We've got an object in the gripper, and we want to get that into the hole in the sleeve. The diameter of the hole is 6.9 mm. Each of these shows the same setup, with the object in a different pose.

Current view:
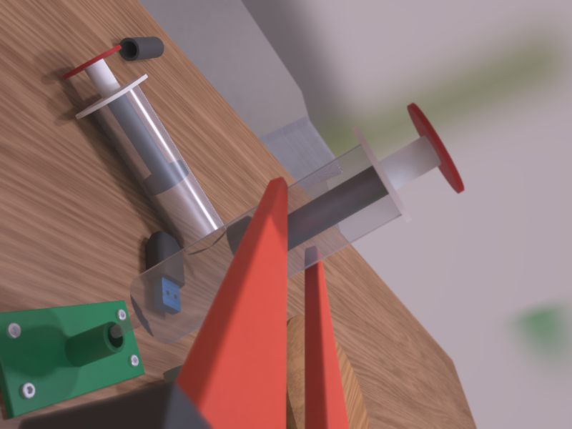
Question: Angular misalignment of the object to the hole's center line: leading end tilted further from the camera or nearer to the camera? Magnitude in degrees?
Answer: 4° nearer

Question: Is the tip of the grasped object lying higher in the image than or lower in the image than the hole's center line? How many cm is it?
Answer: 0.12 cm higher

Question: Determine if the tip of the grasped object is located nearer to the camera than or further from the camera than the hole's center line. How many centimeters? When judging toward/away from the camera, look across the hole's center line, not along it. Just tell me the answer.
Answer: 0.06 cm nearer

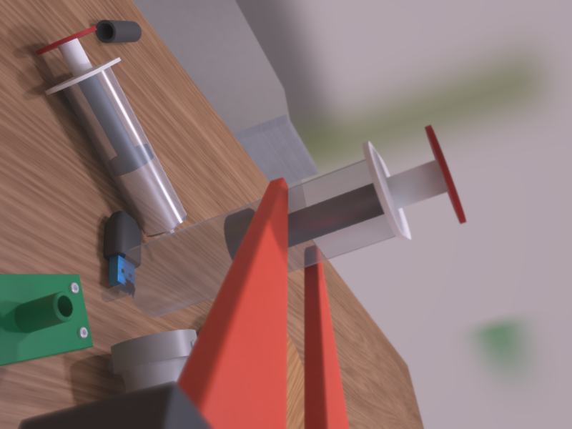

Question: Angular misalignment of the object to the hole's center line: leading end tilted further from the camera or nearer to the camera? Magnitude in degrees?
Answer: 2° further

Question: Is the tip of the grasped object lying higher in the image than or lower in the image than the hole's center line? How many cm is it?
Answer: 0.08 cm lower

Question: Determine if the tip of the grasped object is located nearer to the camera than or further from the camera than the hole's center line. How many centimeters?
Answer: 0.09 cm further

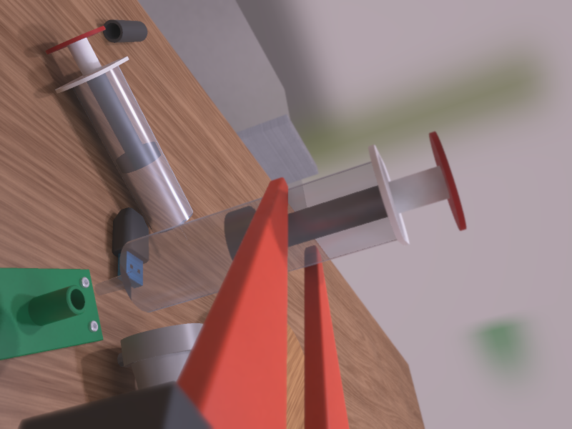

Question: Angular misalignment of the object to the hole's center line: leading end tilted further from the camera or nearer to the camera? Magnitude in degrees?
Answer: 0°

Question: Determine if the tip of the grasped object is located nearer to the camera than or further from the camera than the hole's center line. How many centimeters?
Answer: 0.54 cm nearer
